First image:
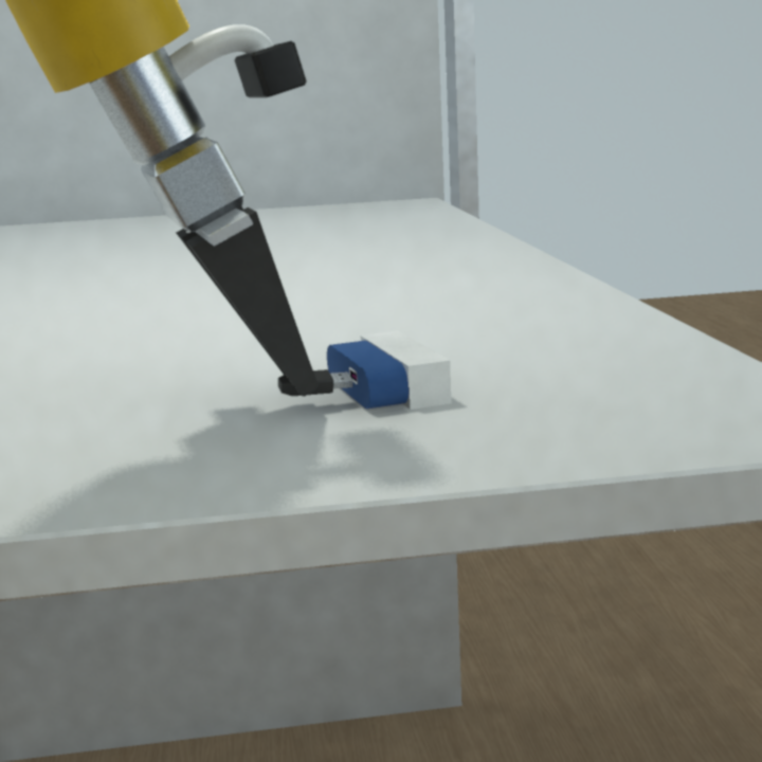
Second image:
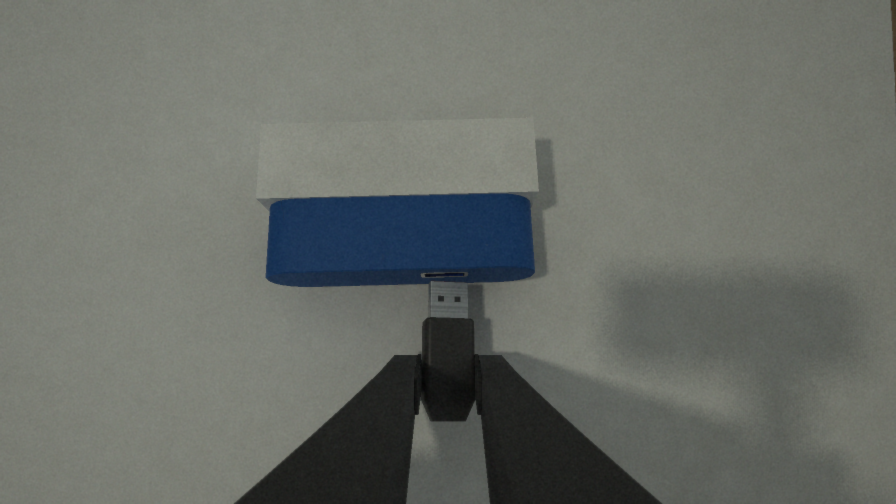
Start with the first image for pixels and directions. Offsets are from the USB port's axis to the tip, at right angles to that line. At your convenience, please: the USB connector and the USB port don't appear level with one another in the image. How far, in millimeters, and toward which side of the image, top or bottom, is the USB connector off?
Toward the bottom, 2.1 mm
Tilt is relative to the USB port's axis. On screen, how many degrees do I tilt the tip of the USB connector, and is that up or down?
3°, up
